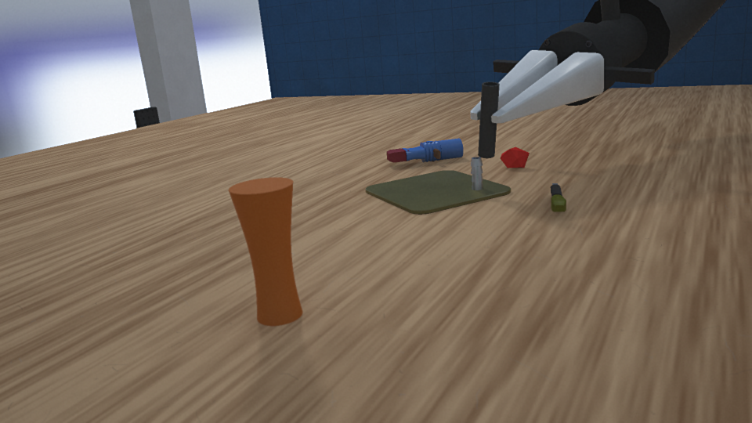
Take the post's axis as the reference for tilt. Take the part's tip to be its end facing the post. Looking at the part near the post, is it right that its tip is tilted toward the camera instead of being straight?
No
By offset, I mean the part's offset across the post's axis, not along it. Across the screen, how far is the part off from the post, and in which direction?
7 mm to the right
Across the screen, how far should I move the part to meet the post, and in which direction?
7 mm to the left
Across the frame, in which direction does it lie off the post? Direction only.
right
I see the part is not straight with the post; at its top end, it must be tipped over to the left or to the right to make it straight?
It must be tipped to the left.
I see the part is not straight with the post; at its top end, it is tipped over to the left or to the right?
It is tipped to the right.
